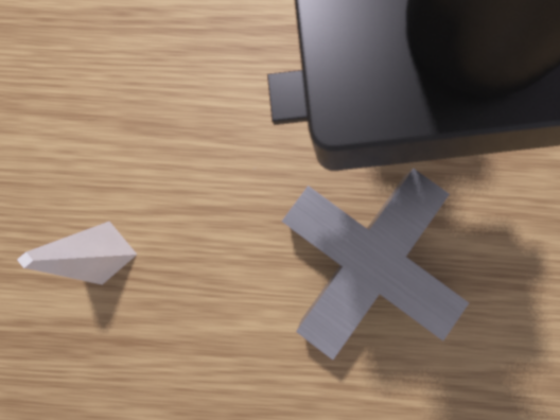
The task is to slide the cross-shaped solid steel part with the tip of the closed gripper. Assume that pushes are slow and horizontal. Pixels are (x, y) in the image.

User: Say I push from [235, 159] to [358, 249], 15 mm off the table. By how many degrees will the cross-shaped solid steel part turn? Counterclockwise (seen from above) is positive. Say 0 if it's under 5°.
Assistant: 0

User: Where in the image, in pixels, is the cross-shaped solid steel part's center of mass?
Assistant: [371, 259]

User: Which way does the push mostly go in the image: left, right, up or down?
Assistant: right
